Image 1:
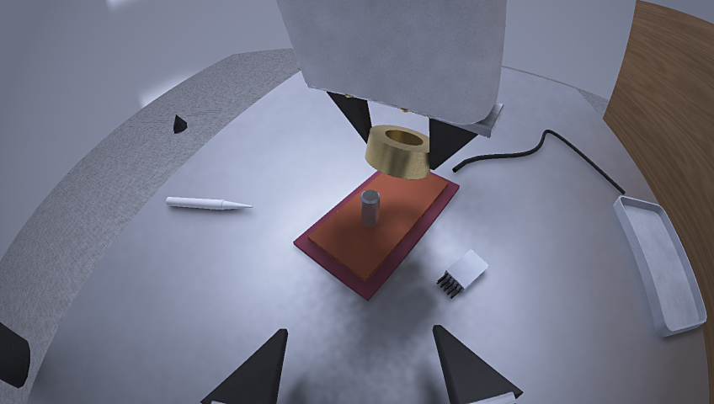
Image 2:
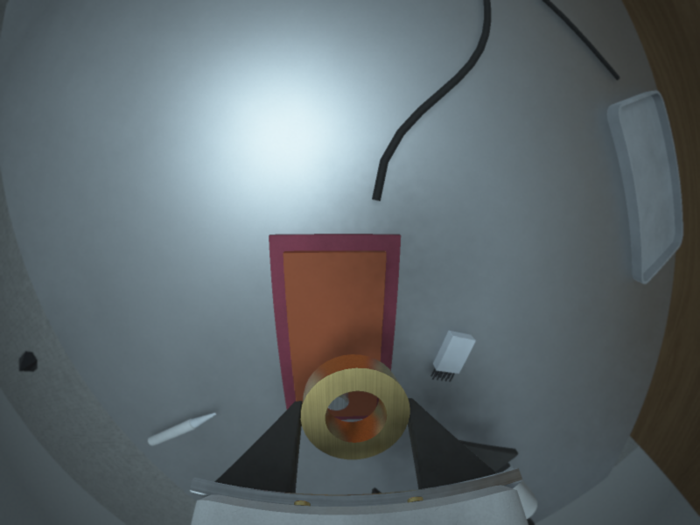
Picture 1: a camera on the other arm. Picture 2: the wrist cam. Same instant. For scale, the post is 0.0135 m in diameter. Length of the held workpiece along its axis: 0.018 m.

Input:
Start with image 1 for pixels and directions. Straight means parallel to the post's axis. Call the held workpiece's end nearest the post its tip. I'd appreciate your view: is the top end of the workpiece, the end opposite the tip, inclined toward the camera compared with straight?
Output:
No

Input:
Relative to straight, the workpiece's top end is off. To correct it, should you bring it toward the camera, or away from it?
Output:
toward
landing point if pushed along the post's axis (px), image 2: [350, 375]
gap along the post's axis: 19 mm
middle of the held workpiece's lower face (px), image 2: [352, 399]

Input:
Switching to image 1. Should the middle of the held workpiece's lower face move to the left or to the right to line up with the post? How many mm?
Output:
18 mm left

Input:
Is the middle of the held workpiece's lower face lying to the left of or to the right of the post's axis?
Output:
right
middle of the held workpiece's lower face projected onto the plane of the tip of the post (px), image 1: [396, 183]
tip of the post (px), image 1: [370, 195]
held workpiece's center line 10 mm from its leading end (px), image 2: [354, 408]
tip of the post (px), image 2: [336, 403]

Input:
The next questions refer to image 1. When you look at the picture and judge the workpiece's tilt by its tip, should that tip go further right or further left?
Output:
The tip should go further right.

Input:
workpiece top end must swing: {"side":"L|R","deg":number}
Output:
{"side":"L","deg":11}
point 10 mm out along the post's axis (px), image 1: [370, 184]
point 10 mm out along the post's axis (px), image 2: [336, 416]
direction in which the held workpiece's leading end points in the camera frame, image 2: [-0.09, 0.02, 1.00]
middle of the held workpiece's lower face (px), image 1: [397, 162]

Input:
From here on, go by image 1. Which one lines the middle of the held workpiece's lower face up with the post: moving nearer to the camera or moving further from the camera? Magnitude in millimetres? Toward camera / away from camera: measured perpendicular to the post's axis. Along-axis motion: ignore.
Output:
13 mm nearer

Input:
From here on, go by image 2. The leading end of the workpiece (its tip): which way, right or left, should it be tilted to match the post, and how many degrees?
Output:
Right, 3°

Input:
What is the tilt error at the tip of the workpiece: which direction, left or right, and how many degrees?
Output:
Left, 3°
